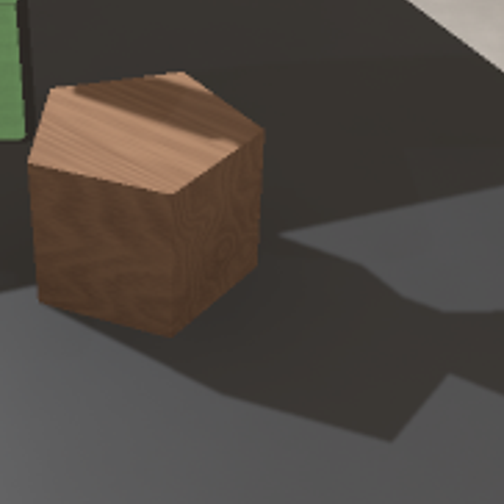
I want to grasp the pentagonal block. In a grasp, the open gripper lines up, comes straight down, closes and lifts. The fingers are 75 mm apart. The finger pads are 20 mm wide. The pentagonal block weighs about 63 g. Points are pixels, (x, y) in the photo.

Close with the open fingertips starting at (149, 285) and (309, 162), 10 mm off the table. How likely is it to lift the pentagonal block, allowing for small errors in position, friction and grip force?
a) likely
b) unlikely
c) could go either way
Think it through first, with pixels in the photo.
Way in: a finger hits the pentagonal block at (91, 174).
Answer: b
